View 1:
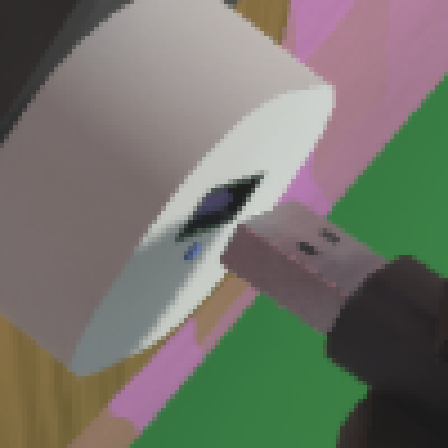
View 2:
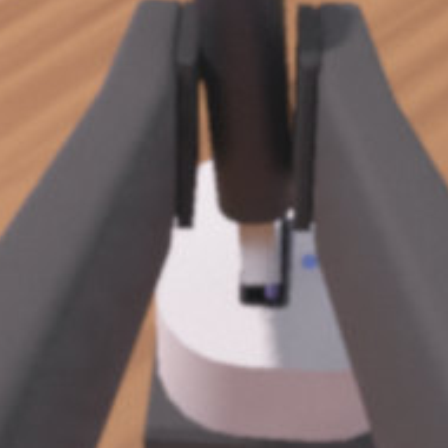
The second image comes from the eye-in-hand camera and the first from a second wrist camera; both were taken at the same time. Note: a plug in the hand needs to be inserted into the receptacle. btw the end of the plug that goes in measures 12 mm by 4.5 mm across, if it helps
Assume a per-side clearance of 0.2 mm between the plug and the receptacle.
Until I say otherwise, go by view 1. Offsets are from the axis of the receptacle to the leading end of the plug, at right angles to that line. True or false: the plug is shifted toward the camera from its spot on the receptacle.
True

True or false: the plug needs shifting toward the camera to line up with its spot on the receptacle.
False

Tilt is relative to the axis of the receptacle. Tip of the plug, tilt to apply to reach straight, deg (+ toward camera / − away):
1.8°

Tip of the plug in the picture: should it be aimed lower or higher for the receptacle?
higher
